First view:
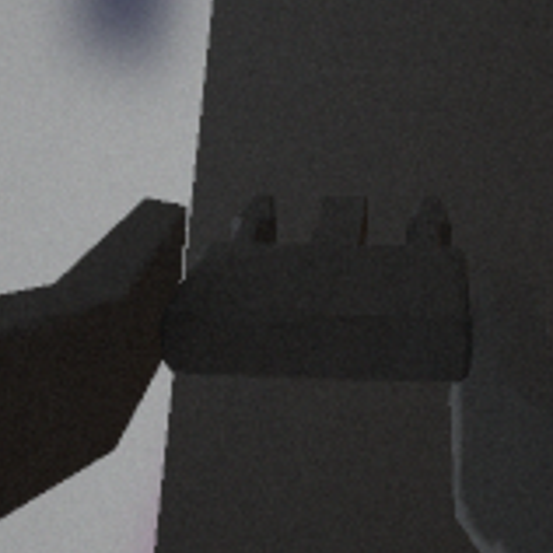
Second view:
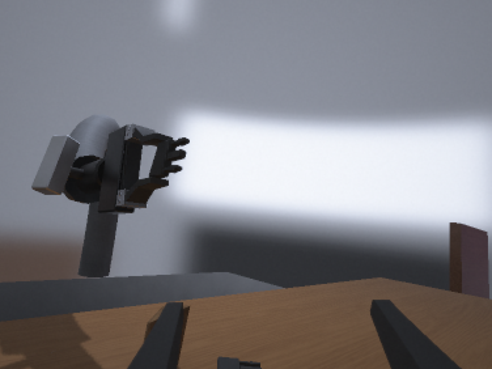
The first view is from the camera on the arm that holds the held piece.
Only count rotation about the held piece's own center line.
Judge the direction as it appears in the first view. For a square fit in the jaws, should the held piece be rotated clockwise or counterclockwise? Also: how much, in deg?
Clockwise, 11.3°
